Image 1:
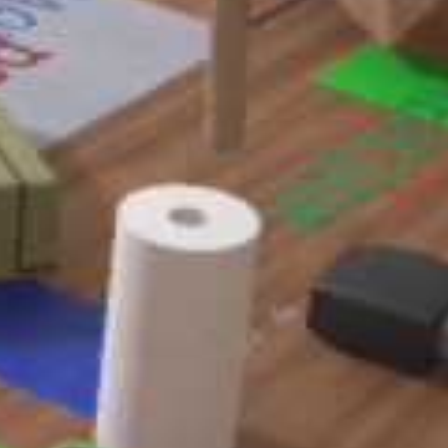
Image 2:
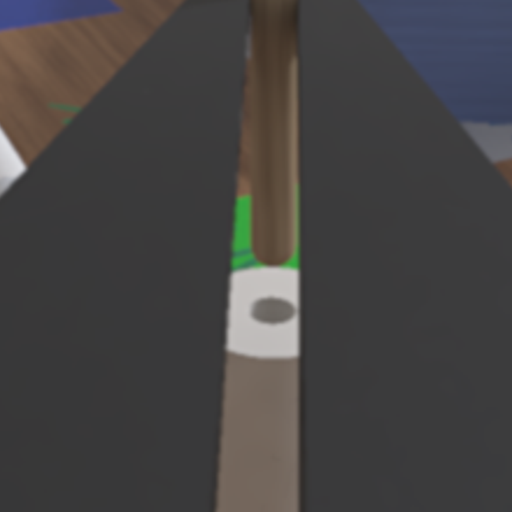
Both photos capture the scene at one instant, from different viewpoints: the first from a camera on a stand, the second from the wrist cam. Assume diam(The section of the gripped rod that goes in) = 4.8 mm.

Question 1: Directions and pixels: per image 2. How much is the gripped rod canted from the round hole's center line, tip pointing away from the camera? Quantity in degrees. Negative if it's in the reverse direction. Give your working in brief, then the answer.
If it were straight, the gripped rod would be seen about 58° from end-on
It's seen about 64° from end-on
Its upper end leans 64 - 58 = 6° away from the camera, so its tip points towards the camera
=> -6
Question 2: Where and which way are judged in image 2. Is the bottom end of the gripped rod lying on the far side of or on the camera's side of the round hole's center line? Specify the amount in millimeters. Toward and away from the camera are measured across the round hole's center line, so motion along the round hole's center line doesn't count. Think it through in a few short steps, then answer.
Image 2: tip at (273,265), round hole at (272,310)
Image 1: tip at (224,151), round hole at (188,217)
Let g be the gap along the axis, d the offset away from image 2's camera, and s the offset to the right in image 2
s ≈ 0.0 mm
In image 2 it looks 4.7 mm out along the axis: 0.83 g + 0.55 d = 4.7
In image 1 it looks 3.5 mm across the axis (right is positive): -0.85 d - 0.53 s = 3.5
Solving: g = 8.4 mm, d = -4.1 mm
=> Camera's side, 4.1 mm
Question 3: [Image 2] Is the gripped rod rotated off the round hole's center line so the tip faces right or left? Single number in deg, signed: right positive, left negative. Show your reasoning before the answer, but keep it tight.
Tip at (273,265)
20 mm back along its center line: (273,86)
If it were straight, that would be at (278,93)
The difference has a component of 4.7 px left
At about 9.92 px/mm, that's 4.7 / 9.92 = 0.5 mm
Its upper end leans asin(0.5 / 20) = 1° that way, so its tip points right
=> 1
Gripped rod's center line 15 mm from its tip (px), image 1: (228,42)
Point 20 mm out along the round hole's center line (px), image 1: (205,69)
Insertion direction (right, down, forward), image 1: [-0.08, 0.87, 0.49]
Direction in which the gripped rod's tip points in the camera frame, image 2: [-0.01, 0.95, 0.31]
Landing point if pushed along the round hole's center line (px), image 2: (271,331)
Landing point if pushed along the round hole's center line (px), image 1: (217,212)
